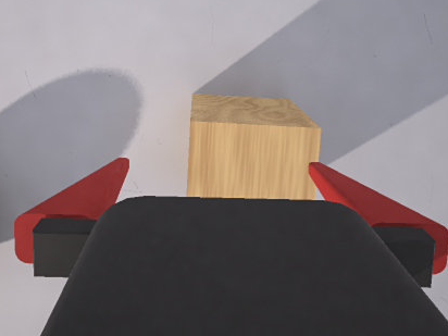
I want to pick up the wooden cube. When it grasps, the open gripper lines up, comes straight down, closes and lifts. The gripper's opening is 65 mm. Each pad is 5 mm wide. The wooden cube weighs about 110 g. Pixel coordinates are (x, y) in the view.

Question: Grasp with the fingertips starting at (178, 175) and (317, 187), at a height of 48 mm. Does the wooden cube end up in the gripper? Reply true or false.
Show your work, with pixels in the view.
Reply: Way in: clear.
The fingers overlap it by 9 mm from their tips.
Width at the pads: 56 mm
Once gripped, the pads press on it head-on.
Weight: about 110 g
Center of mass: (243, 162), 2 mm horizontally from the middle of where it's gripped
The pads can hold that.
Answer: true
